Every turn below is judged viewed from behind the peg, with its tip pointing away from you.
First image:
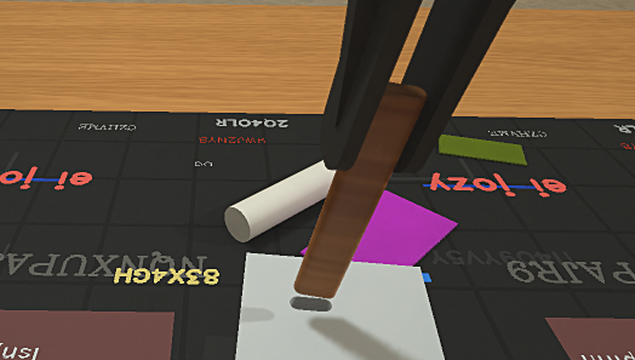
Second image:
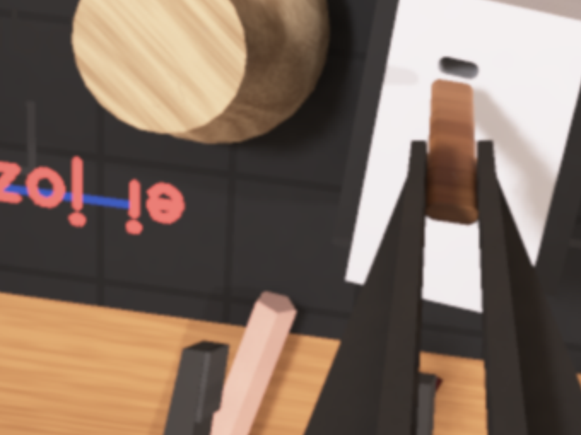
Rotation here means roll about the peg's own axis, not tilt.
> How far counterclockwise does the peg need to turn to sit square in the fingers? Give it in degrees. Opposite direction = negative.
10
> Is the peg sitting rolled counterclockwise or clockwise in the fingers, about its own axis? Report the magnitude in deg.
10 degrees clockwise
